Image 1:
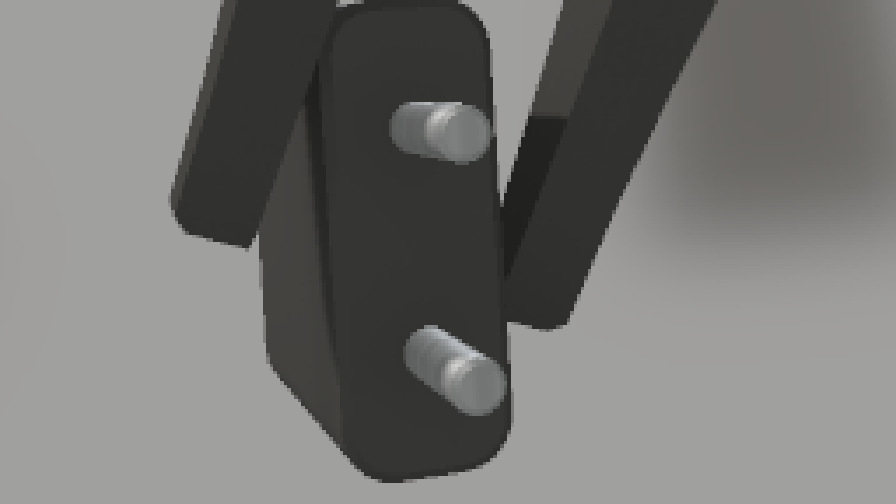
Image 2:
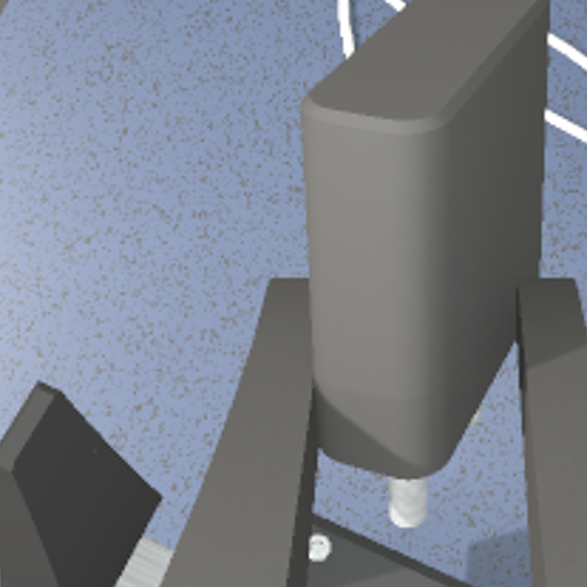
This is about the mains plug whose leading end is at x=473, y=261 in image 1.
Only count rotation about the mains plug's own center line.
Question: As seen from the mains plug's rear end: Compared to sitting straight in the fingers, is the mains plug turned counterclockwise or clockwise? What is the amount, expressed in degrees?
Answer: Clockwise, 21°
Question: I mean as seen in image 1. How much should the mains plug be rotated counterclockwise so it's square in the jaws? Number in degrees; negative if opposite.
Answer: -21
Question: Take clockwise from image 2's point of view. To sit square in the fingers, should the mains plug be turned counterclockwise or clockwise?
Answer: Counterclockwise
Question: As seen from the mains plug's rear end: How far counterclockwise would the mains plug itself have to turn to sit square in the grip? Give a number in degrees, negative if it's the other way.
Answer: 21
